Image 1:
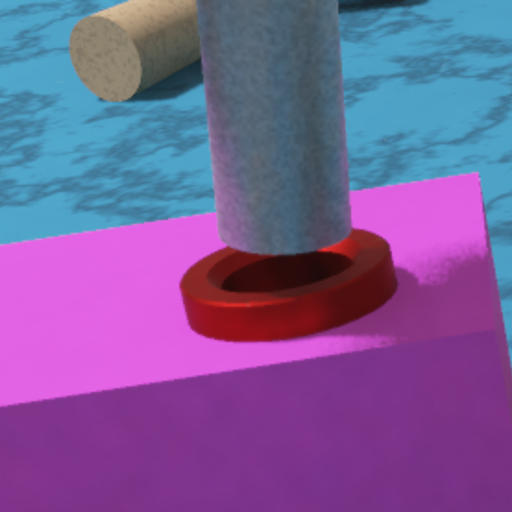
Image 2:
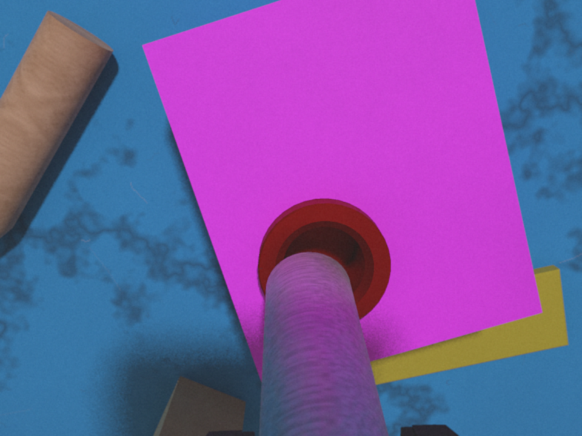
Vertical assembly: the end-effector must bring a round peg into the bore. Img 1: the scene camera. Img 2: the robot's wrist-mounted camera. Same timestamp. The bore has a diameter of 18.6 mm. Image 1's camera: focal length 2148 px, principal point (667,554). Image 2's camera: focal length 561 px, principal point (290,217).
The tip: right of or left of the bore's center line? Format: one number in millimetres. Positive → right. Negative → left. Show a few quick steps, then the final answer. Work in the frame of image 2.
Tip at (308,290), bore at (324,269)
Gap along the axis ≈ 6.2 mm
Pushed straight in, it lands at (307,281)
Its miss has a component of 19.2 px left
Scale that way ≈ 4.48 px/mm
Offset = 19.2 / 4.48 = 4.3 mm
Answer: -4.3
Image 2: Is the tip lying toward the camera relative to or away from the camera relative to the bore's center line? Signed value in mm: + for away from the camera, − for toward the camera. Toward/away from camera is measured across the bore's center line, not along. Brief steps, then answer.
Image 2: tip at (308,290), bore at (324,269)
Image 1: tip at (285,230), bore at (284,263)
Let g be the gap along the axis, d the offset away from image 2's camera, and s the offset to the right in image 2
s ≈ -4.3 mm
In image 2 it looks 3.8 mm out along the axis: 0.33 g + 0.94 d + 0.05 s = 3.8
In image 1 it looks 4.3 mm out along the axis: 0.95 g - 0.08 d + 0.31 s = 4.3
Solving: g = 6.1 mm, d = 2.1 mm
Answer: 2.1
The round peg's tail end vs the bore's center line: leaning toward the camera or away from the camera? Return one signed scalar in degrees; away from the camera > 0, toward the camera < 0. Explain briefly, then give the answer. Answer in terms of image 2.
Tip at (308,290)
30 mm back along its center line: (317,379)
If it were straight, that would be at (316,357)
The difference has a component of 22.3 px away from the camera
At about 5.6 px/mm, that's 22.3 / 5.6 = 4.0 mm
Its tail end leans asin(4.0 / 30) = 8° that way, so its tip points toward the camera
Answer: 8
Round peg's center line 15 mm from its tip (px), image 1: (277,124)
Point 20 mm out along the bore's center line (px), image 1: (254,125)
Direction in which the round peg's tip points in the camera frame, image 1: [-0.01, 0.87, 0.49]
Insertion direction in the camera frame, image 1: [0.12, 0.88, 0.47]
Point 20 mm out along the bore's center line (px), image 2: (332,303)
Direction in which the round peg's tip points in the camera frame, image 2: [-0.02, -0.36, 0.93]
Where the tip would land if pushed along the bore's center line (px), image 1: (294,272)
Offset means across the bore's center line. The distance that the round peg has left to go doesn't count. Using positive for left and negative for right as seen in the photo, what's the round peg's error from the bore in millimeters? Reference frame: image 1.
-1.0 mm
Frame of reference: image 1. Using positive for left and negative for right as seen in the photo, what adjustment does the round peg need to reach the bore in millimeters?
+1.0 mm
